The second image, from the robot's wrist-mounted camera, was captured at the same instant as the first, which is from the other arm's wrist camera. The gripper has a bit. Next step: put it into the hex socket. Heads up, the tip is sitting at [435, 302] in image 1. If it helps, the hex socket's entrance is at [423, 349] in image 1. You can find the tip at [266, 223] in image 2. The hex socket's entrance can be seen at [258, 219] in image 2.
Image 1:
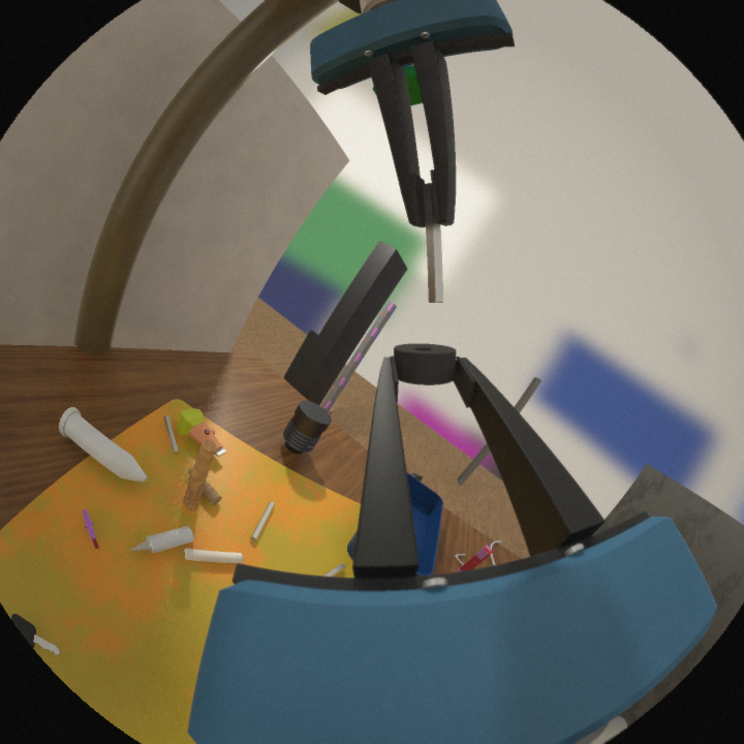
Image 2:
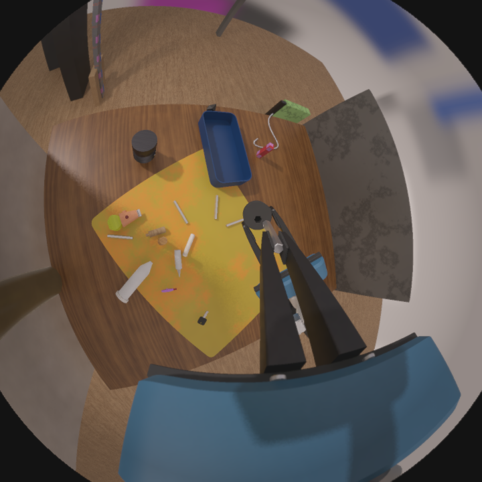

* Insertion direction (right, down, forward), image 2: [-0.02, -0.31, 0.95]
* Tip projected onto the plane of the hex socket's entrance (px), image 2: [263, 219]
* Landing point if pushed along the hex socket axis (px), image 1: [434, 350]
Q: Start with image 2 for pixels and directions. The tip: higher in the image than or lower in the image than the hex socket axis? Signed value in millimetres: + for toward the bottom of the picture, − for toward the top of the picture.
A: -0.5
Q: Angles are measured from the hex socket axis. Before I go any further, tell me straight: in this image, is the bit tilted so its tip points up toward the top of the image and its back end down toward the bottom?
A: Yes
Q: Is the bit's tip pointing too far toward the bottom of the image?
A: No
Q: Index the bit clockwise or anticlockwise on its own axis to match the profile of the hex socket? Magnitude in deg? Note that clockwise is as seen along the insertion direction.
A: Hard to tell from this view: somewhere between 2.0° clockwise and 31.0° anticlockwise. A closer look or another angle would help.
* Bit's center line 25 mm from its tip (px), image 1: [434, 254]
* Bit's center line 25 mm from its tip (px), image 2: [270, 231]
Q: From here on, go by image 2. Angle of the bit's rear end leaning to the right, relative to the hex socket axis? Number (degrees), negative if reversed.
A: -0.5
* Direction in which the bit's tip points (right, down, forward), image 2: [-0.01, -0.38, 0.92]
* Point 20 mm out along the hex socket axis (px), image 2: [260, 223]
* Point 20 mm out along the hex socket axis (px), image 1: [424, 311]
